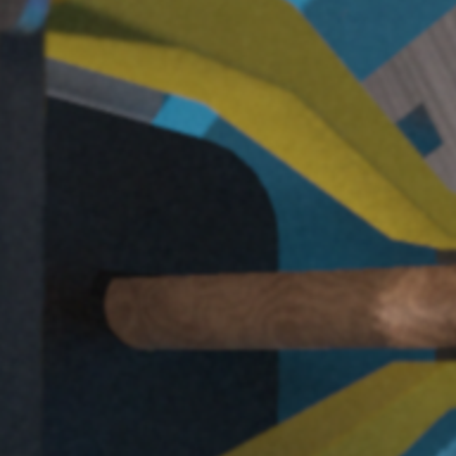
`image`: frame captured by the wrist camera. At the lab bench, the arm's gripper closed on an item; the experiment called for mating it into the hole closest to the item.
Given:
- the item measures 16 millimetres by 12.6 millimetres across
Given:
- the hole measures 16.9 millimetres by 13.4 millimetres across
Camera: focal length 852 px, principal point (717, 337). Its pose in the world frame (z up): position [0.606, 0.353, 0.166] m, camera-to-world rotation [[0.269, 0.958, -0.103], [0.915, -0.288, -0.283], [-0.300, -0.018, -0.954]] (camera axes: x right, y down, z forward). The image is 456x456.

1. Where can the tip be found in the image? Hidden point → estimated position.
(147, 306)

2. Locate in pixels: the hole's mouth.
(134, 298)

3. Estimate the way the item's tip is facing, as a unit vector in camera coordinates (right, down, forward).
[-0.95, 0.01, 0.30]

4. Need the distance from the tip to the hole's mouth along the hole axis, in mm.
6.7 mm

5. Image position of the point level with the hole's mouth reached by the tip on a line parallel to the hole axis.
(121, 307)

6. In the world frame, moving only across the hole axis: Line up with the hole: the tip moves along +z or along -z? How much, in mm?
-z, 2.6 mm

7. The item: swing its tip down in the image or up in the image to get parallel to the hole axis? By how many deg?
0°

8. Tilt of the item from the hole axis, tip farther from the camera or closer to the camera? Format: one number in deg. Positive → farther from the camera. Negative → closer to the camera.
0

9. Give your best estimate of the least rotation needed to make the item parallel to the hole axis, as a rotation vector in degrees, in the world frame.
[0, 0, 0]

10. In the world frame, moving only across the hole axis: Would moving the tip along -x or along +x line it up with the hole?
-x

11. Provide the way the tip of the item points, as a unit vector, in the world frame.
[-0.28, -0.96, 0.00]

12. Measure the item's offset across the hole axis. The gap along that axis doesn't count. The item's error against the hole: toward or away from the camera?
Toward

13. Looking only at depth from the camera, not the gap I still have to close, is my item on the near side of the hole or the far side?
It's on the near side.
